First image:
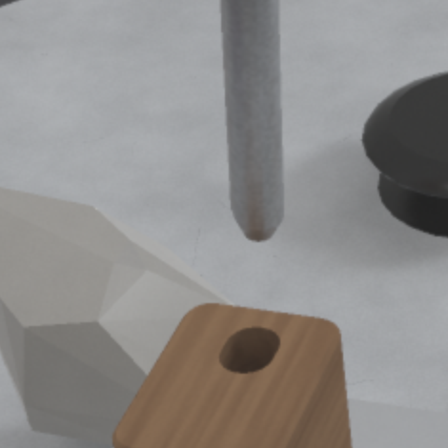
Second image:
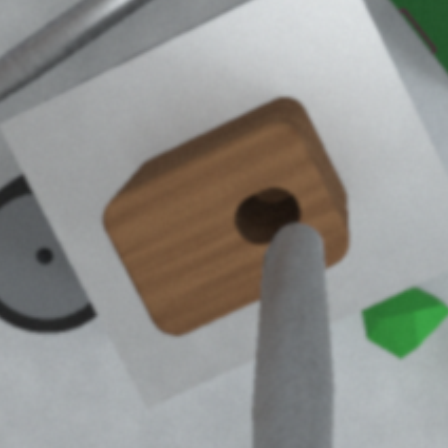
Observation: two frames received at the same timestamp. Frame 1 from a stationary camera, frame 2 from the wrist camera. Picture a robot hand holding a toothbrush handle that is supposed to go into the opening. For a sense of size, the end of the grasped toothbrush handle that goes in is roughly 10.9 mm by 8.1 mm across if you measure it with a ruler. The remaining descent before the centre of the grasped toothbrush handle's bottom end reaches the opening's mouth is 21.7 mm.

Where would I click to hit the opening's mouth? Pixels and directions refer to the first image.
(249, 349)
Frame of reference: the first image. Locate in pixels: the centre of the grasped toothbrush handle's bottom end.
(258, 229)
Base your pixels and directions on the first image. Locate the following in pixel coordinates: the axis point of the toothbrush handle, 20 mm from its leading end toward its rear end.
(254, 125)
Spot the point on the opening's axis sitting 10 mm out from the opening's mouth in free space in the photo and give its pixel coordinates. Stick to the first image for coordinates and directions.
(242, 302)
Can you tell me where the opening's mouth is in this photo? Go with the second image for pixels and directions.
(267, 216)
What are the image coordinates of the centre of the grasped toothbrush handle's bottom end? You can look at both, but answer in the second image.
(293, 246)
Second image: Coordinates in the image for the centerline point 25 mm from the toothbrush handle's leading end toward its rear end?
(293, 305)
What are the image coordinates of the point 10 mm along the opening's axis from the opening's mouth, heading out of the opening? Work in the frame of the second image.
(264, 229)
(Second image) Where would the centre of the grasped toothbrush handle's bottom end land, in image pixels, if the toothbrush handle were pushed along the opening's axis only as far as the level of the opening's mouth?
(297, 215)
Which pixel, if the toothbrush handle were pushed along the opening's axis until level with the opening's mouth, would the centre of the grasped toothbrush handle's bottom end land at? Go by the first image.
(271, 333)
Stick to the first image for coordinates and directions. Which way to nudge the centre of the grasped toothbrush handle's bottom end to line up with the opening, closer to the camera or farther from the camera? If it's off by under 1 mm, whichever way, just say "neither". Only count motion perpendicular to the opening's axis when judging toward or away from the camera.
closer
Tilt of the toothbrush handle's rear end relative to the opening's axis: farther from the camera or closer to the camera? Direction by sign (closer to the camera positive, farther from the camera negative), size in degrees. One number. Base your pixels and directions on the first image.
2
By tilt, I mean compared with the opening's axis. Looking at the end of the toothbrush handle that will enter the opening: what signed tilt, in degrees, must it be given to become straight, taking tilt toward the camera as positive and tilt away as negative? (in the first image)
2°
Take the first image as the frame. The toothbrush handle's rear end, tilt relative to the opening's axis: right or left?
right
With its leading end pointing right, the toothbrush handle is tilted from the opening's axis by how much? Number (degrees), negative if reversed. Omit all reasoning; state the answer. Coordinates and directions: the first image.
-4
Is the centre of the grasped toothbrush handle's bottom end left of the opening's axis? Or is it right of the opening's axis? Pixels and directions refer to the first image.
right
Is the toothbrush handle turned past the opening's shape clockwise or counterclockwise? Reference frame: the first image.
counterclockwise
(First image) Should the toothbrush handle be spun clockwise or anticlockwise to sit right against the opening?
clockwise
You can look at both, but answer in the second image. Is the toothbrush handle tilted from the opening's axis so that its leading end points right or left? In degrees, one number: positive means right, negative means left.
-2
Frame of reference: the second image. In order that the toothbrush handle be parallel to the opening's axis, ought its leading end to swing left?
no
